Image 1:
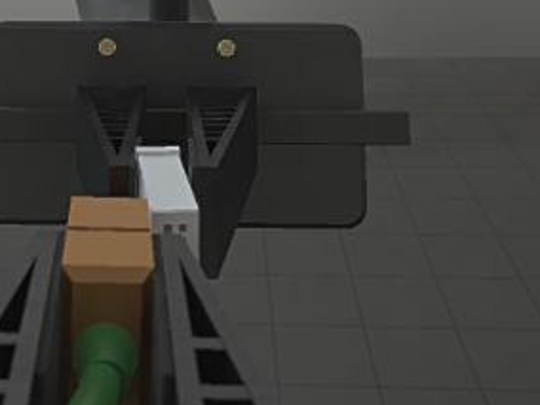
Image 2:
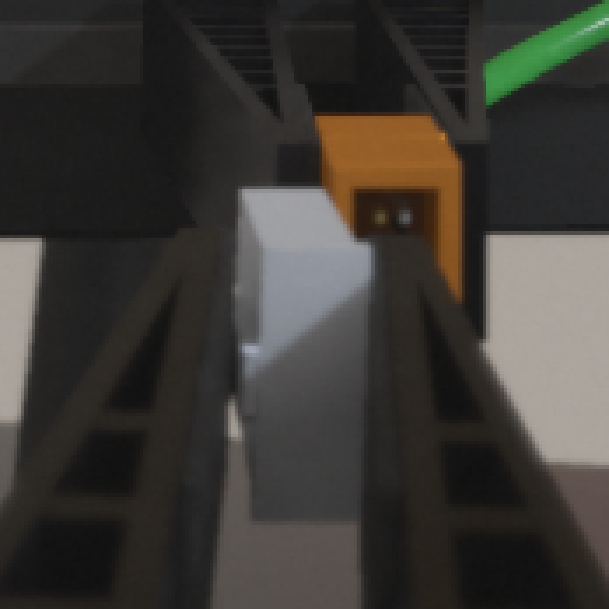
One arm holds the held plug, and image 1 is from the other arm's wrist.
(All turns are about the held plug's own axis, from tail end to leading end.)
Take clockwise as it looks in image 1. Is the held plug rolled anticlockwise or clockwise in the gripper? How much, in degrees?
0°
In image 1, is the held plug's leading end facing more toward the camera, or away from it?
toward
